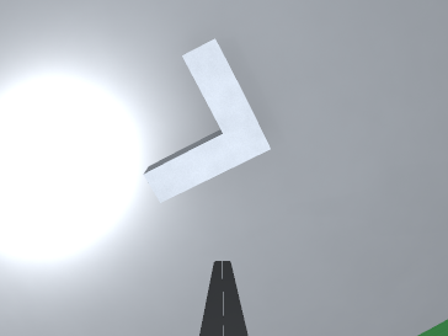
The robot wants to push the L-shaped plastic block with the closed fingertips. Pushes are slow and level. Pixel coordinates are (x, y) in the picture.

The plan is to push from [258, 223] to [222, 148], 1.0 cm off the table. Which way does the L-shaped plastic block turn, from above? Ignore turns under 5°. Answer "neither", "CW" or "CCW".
neither
